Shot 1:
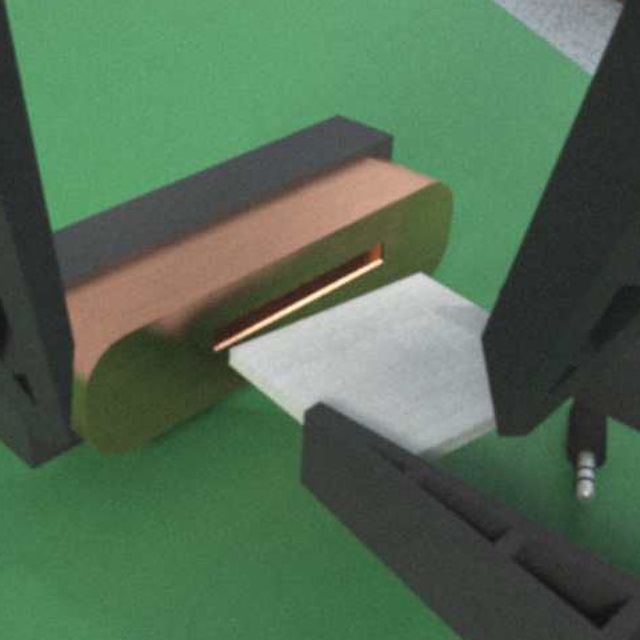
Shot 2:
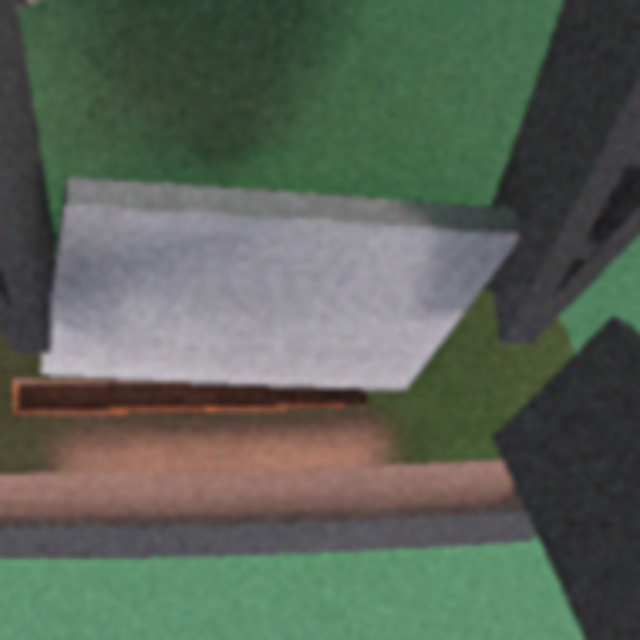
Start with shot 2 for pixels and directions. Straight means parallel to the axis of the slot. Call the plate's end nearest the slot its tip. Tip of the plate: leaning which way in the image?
Left
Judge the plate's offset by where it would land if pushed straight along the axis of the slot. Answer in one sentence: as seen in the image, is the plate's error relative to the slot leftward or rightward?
Its error is rightward.
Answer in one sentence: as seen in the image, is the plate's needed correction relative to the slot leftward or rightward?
Its needed correction is leftward.
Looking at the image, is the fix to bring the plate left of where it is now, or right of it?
The fix is to bring it left.
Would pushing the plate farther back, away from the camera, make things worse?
No
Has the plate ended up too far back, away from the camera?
No
